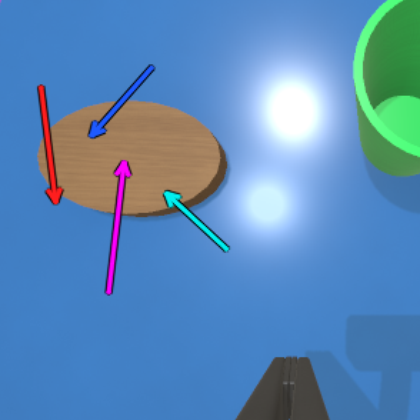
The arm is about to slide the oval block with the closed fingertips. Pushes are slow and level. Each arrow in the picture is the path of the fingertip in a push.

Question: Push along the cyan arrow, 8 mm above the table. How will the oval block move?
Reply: It slides along with almost no turn.
